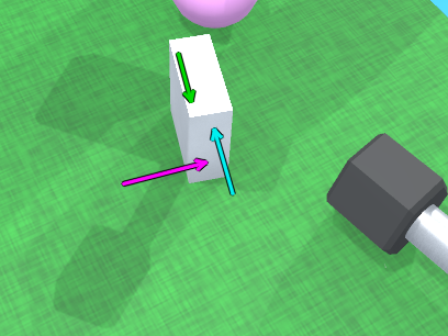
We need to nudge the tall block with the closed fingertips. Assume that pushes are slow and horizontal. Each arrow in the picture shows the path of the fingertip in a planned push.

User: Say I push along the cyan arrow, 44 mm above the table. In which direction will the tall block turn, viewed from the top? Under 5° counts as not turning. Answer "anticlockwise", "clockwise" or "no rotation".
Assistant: no rotation
